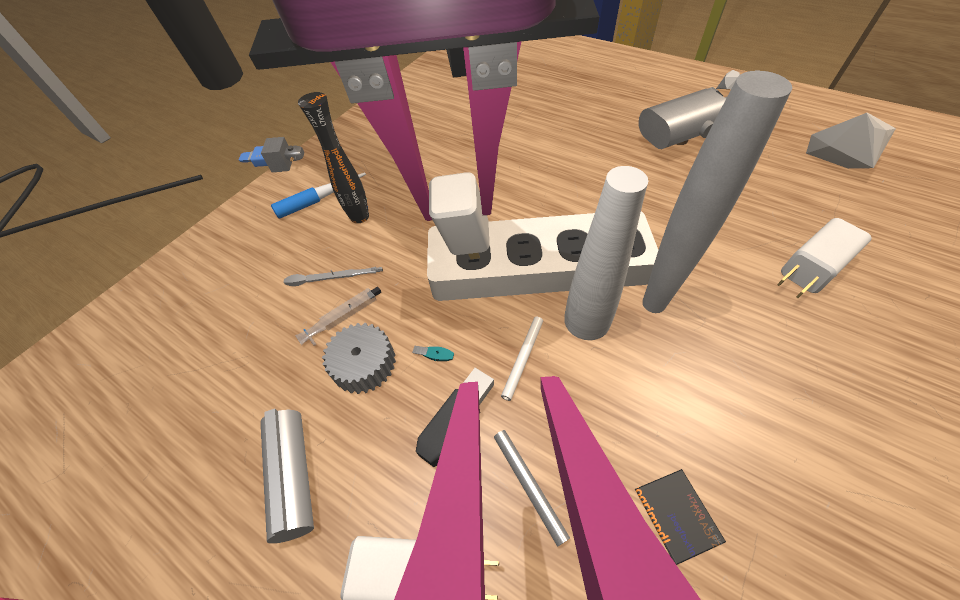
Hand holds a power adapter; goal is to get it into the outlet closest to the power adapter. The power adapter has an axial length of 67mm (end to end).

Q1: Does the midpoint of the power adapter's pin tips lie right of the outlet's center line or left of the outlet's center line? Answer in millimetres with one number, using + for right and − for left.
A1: +1.5
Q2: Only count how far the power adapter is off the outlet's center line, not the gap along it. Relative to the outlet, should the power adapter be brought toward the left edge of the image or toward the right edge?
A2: It should be brought toward the left edge.
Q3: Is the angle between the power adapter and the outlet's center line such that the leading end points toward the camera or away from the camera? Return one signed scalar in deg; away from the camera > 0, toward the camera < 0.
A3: +14.7
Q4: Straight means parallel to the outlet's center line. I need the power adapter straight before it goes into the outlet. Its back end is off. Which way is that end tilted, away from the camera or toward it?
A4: Toward the camera.
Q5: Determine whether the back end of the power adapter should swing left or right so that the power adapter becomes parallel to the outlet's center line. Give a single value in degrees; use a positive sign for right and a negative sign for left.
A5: +8.0
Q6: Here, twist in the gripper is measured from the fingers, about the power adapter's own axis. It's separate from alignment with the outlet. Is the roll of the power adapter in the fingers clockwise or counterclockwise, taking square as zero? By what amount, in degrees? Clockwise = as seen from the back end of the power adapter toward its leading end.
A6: 1.7° clockwise
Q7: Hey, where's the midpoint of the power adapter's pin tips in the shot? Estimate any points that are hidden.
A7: (475, 249)
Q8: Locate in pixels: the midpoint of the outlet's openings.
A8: (473, 253)
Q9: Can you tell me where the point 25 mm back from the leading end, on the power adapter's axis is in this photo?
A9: (467, 231)
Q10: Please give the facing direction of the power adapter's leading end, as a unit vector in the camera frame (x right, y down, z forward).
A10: [0.16, 0.32, 0.93]
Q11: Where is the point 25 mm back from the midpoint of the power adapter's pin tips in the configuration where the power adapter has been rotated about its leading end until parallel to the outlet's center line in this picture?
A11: (472, 222)
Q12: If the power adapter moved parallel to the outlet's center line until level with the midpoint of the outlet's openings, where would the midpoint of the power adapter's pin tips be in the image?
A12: (475, 253)
